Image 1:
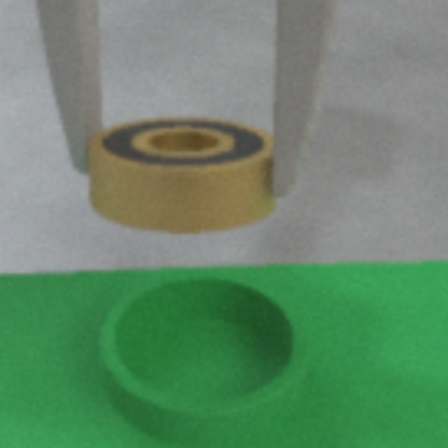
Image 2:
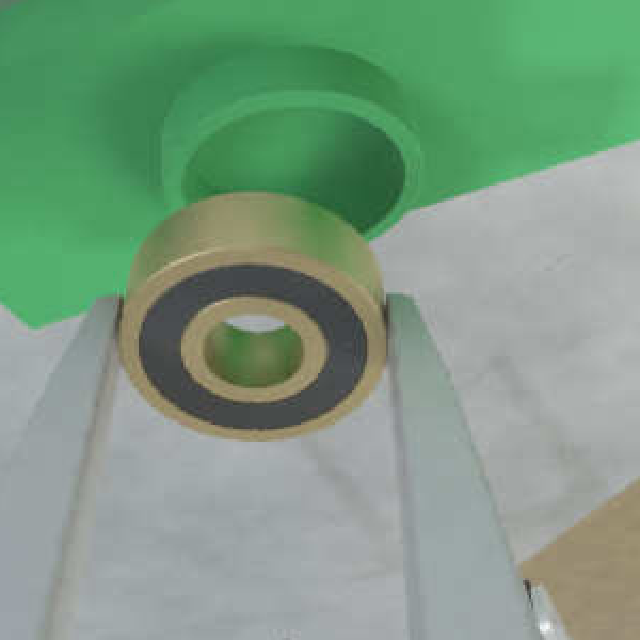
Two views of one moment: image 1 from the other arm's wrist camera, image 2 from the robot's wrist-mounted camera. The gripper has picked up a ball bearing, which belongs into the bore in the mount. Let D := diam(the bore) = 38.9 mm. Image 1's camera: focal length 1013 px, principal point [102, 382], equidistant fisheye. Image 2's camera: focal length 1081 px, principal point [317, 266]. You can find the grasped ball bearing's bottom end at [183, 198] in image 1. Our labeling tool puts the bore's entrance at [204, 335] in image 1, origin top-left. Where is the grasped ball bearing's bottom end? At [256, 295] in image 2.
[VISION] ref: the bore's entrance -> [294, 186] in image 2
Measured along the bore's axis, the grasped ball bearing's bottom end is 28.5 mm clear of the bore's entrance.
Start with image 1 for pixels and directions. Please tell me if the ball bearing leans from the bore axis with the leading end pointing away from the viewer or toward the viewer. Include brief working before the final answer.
If it were straight, the ball bearing would be seen about 55° from end-on
It's seen about 70° from end-on
Its back end leans 70 - 55 = 15° away from the viewer, so its leading end points toward the viewer
Answer: Toward
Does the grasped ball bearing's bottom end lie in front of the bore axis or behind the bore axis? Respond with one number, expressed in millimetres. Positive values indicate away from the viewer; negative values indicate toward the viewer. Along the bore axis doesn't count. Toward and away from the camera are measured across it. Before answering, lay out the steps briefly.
Image 1: leading end at [183, 198], bore at [204, 335]
Image 2: leading end at [256, 295], bore at [294, 186]
Let g be the gap along the axis, d the offset away from image 1's camera, and s the offset to the right in image 1
s ≈ -4.6 mm
In image 1 it looks 28.0 mm out along the axis: 0.74 g + 0.68 d + 0.01 s = 28.0
In image 2 it looks 15.9 mm out along the axis: 0.76 g - 0.63 d - 0.17 s = 15.9
Solving: g = 28.4 mm, d = 10.3 mm
Answer: +10.3
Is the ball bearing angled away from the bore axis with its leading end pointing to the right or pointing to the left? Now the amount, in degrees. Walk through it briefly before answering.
Leading end at [183, 198]
10 mm back along its center line: [183, 152]
If it were straight, that would be at [183, 157]
The difference has a component of 0.2 px to the right
At about 5.01 px/mm, that's 0.2 / 5.01 = 0.0 mm
Its back end leans asin(0.0 / 10) = 0° that way
Answer: 0°
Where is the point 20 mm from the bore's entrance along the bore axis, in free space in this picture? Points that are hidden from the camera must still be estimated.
[205, 262]
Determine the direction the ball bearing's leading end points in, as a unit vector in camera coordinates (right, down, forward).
[0.03, 0.86, 0.50]
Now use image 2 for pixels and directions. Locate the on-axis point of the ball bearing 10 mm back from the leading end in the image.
[254, 341]
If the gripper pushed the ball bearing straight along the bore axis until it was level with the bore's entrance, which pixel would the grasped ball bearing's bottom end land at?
[247, 155]
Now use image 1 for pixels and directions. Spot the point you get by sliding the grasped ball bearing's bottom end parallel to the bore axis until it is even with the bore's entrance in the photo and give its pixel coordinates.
[183, 303]
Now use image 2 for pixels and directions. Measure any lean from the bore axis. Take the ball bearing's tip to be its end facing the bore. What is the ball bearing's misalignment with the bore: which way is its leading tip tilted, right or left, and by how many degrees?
Right, 4 degrees
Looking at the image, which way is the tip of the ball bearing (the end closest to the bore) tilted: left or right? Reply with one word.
right
